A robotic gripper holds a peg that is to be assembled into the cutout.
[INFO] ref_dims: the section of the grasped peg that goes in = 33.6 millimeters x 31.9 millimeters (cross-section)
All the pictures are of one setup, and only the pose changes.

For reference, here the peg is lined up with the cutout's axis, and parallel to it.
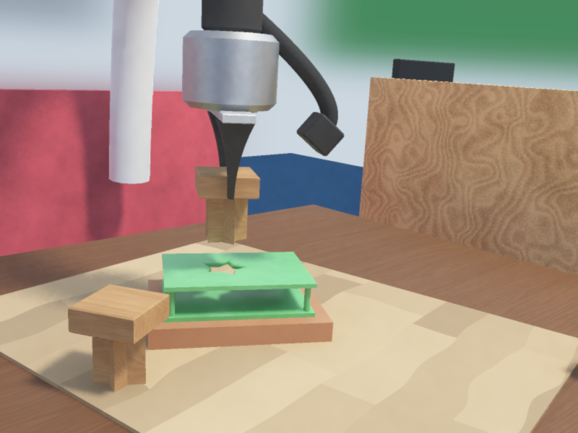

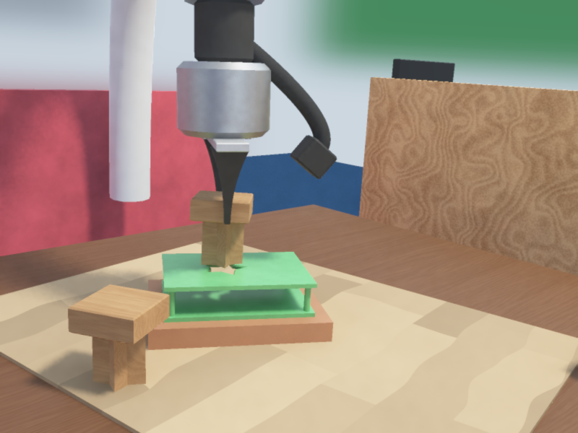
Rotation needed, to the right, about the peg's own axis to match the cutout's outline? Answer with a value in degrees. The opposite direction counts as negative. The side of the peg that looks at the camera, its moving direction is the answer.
13
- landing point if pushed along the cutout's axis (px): (220, 265)
